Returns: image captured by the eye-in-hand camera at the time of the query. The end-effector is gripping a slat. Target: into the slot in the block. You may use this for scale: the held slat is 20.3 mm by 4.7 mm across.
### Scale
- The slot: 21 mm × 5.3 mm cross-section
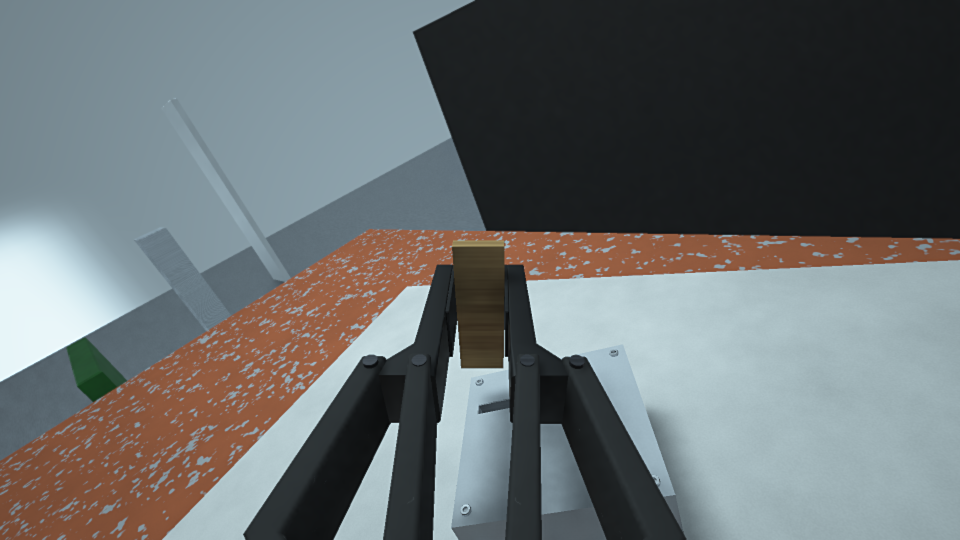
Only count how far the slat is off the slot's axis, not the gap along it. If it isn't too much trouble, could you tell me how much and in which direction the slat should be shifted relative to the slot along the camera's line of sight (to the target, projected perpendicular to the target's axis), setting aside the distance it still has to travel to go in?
9 mm toward the camera
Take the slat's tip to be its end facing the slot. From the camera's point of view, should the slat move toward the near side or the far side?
Toward the near side.
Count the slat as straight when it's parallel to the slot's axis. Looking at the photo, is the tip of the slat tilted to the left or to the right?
To the left.
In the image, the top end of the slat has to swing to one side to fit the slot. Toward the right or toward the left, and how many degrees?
Toward the left, 15°
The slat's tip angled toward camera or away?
away
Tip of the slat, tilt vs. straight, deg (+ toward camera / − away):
-12°
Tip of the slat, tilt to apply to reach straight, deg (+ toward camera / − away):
12°
